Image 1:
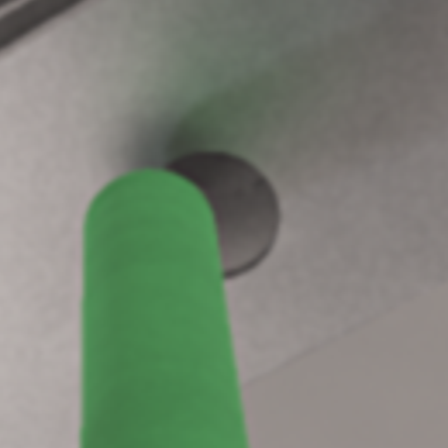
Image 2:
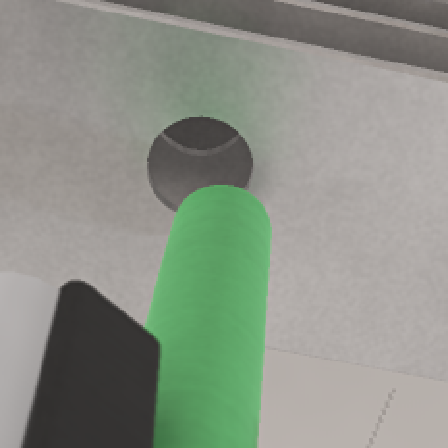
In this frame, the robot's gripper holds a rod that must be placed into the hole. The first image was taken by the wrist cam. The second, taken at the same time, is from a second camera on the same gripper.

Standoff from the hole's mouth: 8 mm
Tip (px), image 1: (149, 232)
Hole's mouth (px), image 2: (200, 168)
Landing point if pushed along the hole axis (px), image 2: (221, 205)
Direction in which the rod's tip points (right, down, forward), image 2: [0.05, -0.41, 0.91]
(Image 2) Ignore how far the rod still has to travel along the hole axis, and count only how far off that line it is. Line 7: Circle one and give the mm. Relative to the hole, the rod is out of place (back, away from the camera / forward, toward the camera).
Back, away from the camera, 4 mm
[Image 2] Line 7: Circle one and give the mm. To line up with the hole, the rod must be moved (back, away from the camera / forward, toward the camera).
Forward, toward the camera, 4 mm
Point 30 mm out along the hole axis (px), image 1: (193, 375)
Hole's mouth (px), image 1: (211, 217)
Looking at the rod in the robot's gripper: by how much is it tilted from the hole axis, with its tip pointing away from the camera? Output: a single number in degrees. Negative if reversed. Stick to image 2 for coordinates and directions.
+4
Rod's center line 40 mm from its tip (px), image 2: (193, 399)
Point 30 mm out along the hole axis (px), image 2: (197, 288)
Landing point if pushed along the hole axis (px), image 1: (155, 198)
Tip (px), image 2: (221, 232)
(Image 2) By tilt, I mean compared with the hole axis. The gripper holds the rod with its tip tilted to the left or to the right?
The tip is tilted to the right.
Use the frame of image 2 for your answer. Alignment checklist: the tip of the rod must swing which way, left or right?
left
